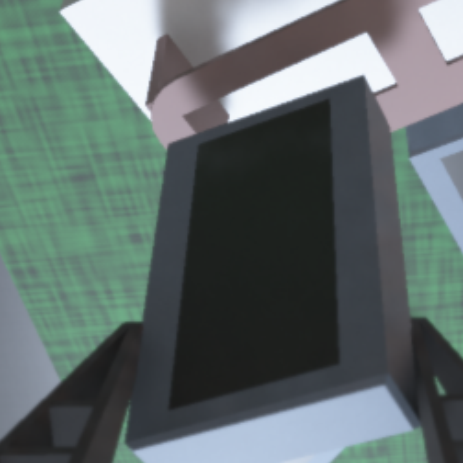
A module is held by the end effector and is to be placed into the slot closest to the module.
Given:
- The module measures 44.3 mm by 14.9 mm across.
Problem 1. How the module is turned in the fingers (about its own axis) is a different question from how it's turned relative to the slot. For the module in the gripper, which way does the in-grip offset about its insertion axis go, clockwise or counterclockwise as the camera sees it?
counterclockwise
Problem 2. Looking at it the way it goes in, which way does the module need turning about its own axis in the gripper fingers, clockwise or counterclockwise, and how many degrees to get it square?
22.8° clockwise
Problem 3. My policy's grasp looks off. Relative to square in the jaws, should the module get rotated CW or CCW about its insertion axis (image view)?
CW
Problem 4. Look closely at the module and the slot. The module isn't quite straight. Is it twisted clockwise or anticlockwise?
clockwise
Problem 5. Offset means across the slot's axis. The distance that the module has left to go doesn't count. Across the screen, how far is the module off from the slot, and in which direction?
2 mm to the left
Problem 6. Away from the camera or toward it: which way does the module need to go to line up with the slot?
toward
